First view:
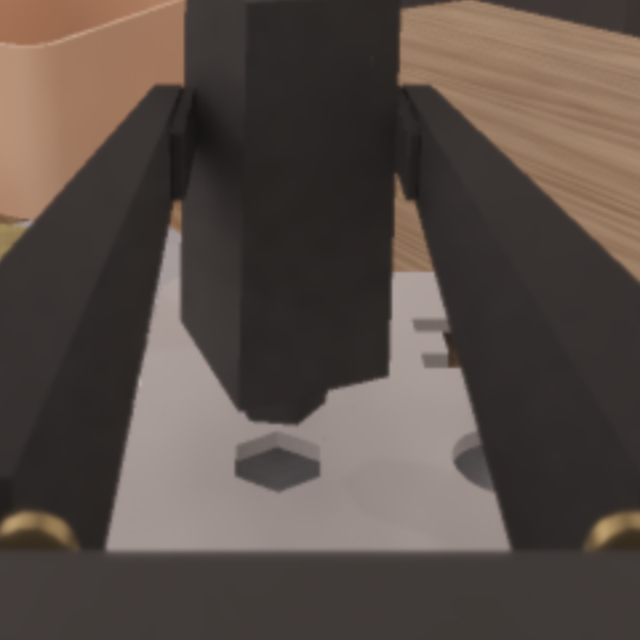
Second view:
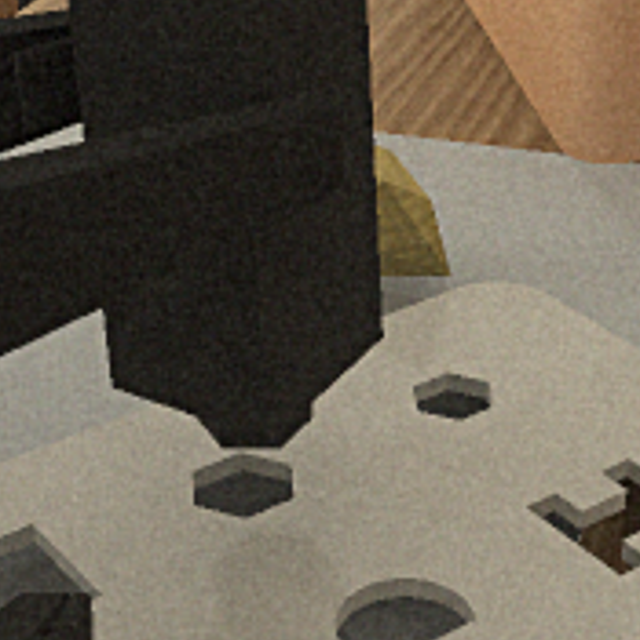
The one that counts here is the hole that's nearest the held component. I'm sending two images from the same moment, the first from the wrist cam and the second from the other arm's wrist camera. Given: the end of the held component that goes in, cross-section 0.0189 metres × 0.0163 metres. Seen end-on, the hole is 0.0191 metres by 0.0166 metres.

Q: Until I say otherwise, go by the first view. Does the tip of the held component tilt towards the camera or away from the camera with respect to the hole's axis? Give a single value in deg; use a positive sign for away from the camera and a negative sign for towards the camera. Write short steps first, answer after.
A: Tip at [278, 399]
50 mm back along its center line: [284, 158]
If it were straight, that would be at [278, 155]
The difference has a component of 2.3 px towards the camera
At about 1.9 px/mm, that's 2.3 / 1.9 = 1.2 mm
Its top leans asin(1.2 / 50) = 1° that way, so its tip points away from the camera
Final answer: 1
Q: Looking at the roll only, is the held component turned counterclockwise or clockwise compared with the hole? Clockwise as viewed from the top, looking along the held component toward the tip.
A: Counterclockwise
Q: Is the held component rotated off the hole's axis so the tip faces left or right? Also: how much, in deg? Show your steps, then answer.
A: Tip at [278, 399]
50 mm back along its center line: [284, 158]
If it were straight, that would be at [278, 155]
The difference has a component of 5.6 px right
At about 5.53 px/mm, that's 5.6 / 5.53 = 1.0 mm
Its top leans asin(1.0 / 50) = 1° that way, so its tip points left
Final answer: Left, 1 degree
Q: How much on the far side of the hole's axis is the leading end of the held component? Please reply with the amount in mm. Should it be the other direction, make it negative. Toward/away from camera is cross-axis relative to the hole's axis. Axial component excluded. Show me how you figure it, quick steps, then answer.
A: The first view: tip at [278, 399], hole at [277, 460]
The second view: tip at [254, 421], hole at [243, 484]
Let g be the gap along the axis, d the offset away from the first view's camera, and s the offset to the right in the first view
s ≈ 0.1 mm
In the first view it looks 11.0 mm out along the axis: 0.81 g + 0.59 d = 11.0
In the second view it looks 2.6 mm across the axis (right is positive): 0.86 d + 0.5 s = 2.6
Solving: g = 11.4 mm, d = 3.0 mm
Final answer: 3.0
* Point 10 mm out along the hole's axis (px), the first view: [277, 414]
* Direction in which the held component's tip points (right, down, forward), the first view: [-0.02, 0.96, 0.28]
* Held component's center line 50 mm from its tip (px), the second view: [231, 137]
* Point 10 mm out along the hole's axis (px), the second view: [239, 434]
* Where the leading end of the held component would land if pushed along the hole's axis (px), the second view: [258, 478]
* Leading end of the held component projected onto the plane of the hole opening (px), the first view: [278, 450]
